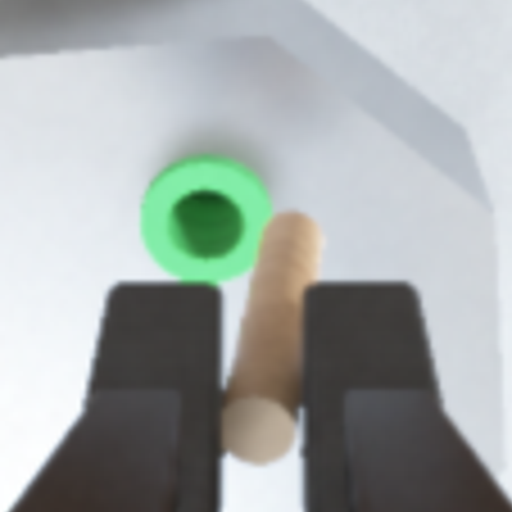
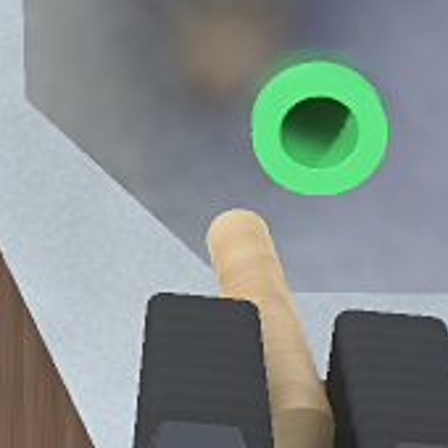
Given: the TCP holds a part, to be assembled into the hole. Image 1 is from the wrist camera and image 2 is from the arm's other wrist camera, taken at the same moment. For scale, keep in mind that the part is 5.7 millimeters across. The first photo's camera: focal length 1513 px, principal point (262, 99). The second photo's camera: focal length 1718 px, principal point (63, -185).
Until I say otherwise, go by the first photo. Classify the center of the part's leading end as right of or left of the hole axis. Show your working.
Tip at (291, 239), hole at (205, 225)
Gap along the axis ≈ 13.5 mm
Pushed straight in, it lands at (289, 180)
Its miss has a component of 82.6 px right
Scale that way ≈ 10.1 px/mm
Offset = 82.6 / 10.1 = 8.2 mm
Final answer: Right
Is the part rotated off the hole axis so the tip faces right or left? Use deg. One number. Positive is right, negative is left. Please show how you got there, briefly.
Tip at (291, 239)
30 mm back along its center line: (257, 423)
If it were straight, that would be at (299, 422)
The difference has a component of 42.1 px left
At about 13.97 px/mm, that's 42.1 / 13.97 = 3.0 mm
Its rear end leans asin(3.0 / 30) = 6° that way, so its tip points right
Final answer: 6
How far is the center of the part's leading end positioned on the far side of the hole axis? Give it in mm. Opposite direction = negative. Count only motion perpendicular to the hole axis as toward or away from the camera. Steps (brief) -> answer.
The first photo: tip at (291, 239), hole at (205, 225)
The second photo: tip at (237, 237), hole at (319, 133)
Let g be the gap along the axis, d the offset away from the first photo's camera, and s the offset to the right in the first photo
s ≈ 8.2 mm
In the first photo it looks 0.7 mm out along the axis: 0.43 g + 0.9 d - 0.06 s = 0.7
In the second photo it looks 7.6 mm out along the axis: 0.43 g - 0.85 d - 0.3 s = 7.6
Solving: g = 13.4 mm, d = -5.1 mm
Final answer: -5.1
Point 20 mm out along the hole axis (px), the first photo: (197, 322)
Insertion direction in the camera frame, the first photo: [0.00, -0.35, 0.94]
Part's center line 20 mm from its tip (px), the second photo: (275, 358)
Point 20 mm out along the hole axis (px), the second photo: (342, 231)
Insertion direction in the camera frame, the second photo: [0.05, -0.24, 0.97]
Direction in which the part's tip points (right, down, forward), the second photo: [-0.05, -0.25, 0.97]
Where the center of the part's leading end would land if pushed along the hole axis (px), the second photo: (230, 171)
